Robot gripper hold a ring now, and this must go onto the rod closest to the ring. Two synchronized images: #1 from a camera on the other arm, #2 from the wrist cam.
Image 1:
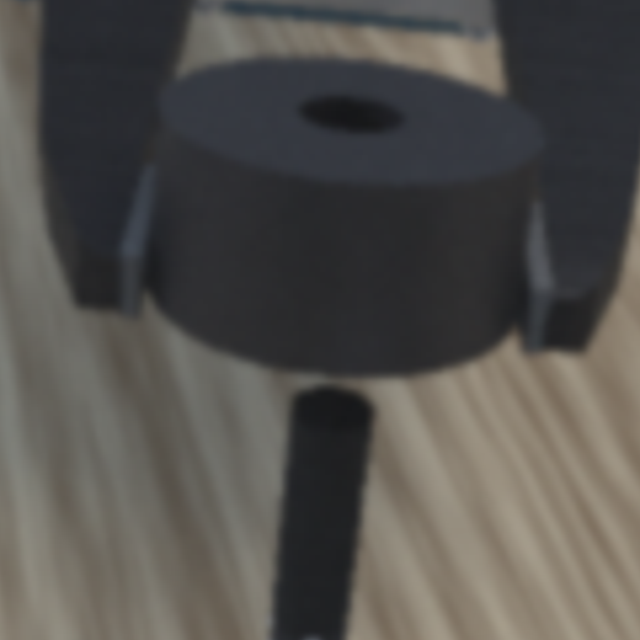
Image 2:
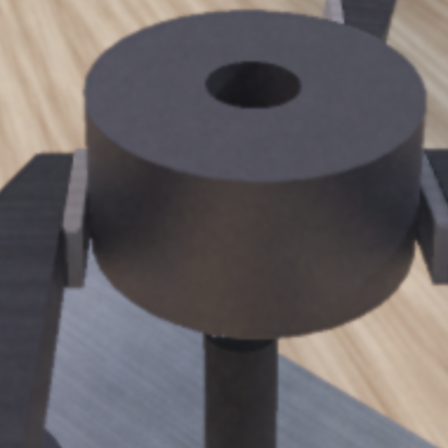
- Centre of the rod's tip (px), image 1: (332, 408)
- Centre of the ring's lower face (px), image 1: (332, 296)
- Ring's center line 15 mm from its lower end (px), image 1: (350, 122)
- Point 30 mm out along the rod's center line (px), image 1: (369, 80)
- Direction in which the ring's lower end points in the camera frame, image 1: [-0.10, 0.90, 0.41]
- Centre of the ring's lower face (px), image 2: (251, 230)
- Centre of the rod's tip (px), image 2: (240, 329)
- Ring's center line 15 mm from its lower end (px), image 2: (253, 90)
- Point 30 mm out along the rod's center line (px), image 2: (240, 37)
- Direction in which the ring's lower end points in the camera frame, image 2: [0.02, 0.92, 0.39]
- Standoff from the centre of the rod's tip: 0.0107 m
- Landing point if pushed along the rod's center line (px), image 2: (250, 329)
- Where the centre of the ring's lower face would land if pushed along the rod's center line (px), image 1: (321, 406)

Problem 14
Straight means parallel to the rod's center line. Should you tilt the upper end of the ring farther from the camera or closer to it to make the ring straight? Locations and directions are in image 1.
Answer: closer

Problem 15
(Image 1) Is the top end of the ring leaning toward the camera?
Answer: No

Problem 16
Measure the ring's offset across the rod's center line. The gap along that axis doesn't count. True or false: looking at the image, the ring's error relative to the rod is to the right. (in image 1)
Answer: False

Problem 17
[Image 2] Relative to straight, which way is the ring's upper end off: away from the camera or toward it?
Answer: Its upper end is off toward the camera.

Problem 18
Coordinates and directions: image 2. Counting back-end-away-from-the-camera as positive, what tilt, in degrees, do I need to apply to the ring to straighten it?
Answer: 6 degrees

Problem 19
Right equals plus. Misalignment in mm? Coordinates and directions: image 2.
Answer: 1.0 mm

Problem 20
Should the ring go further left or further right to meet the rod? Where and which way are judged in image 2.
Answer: left
